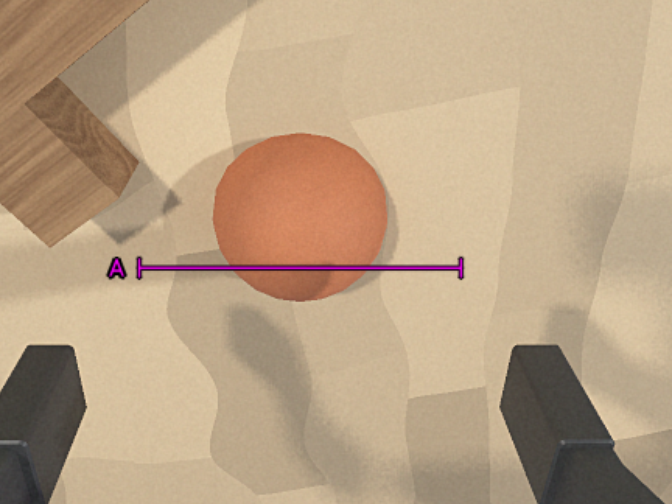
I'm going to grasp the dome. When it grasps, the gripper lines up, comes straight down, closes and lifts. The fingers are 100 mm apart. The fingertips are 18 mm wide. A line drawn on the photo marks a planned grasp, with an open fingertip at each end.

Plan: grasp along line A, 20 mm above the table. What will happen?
It slips out of the fingers as they lift.
